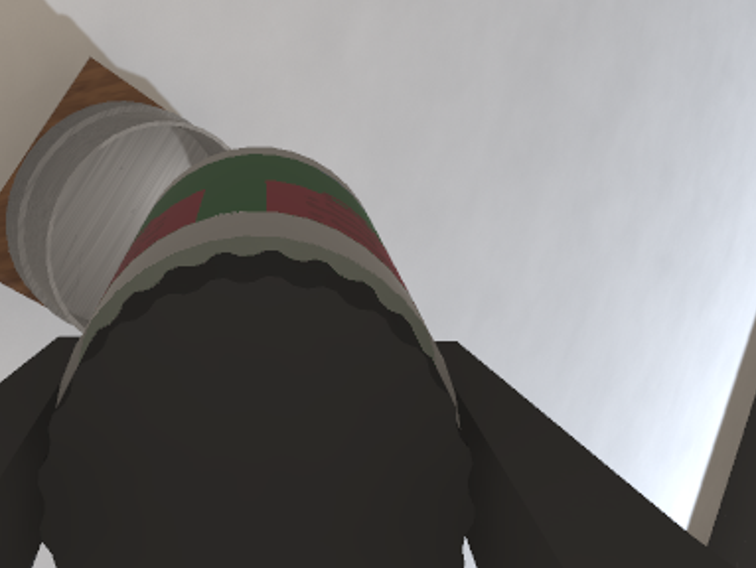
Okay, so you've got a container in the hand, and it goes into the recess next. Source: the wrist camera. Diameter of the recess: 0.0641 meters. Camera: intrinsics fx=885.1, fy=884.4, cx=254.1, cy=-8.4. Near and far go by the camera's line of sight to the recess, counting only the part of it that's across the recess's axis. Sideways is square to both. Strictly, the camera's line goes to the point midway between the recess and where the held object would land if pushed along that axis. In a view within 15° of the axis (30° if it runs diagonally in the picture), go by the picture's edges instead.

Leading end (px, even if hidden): (258, 267)
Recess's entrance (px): (158, 235)
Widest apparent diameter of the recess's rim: 229 px
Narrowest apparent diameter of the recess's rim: 193 px
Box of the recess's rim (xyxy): [50, 126, 253, 347]
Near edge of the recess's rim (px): (69, 185)
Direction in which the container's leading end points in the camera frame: [0.01, 0.02, 1.00]
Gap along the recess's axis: 58.4 mm
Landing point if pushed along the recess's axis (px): (157, 212)
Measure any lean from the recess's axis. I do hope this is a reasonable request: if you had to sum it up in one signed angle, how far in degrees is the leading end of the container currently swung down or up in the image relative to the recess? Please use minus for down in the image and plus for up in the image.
+15°
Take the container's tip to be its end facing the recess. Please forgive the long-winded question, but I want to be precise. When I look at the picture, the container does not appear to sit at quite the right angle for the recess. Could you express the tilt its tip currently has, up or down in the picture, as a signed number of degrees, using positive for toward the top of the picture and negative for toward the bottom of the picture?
+15°
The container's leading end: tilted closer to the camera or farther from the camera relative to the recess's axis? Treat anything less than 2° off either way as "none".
Farther
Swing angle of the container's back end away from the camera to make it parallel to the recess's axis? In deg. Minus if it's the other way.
27
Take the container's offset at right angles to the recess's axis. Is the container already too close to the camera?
Yes
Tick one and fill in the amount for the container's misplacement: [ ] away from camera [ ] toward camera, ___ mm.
Toward camera, 4.0 mm
